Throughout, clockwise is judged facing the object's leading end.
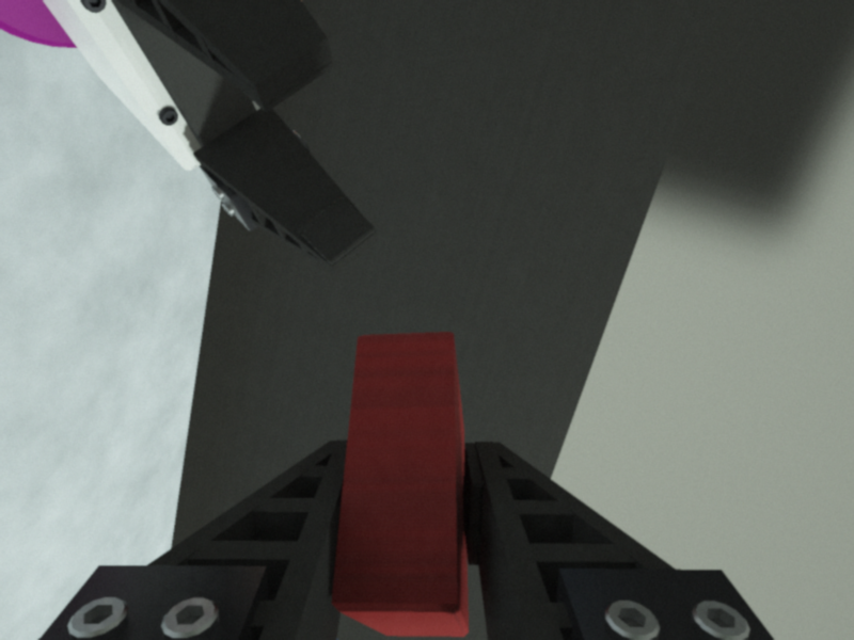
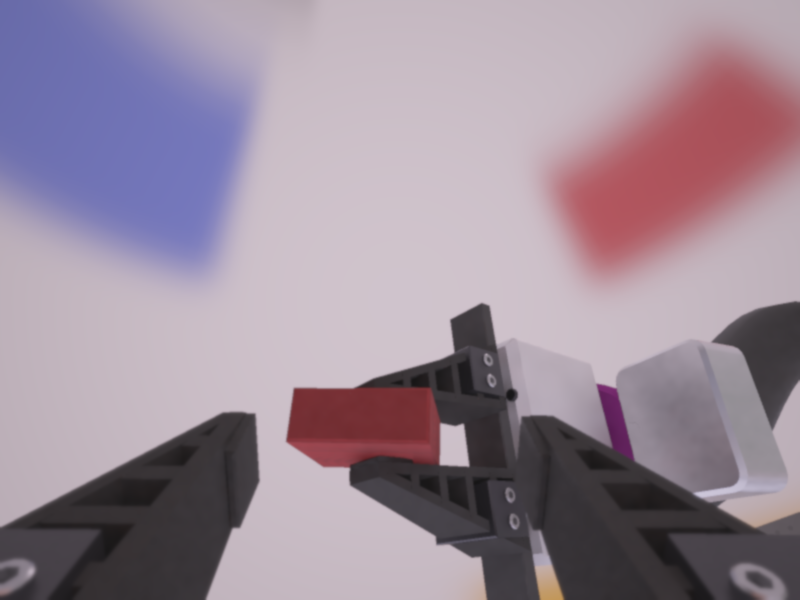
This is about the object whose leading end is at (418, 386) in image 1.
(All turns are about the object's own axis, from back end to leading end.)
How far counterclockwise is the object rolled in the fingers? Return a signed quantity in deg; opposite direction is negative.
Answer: -7
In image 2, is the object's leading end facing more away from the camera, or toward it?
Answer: toward
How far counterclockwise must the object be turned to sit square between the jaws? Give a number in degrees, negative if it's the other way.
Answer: 7
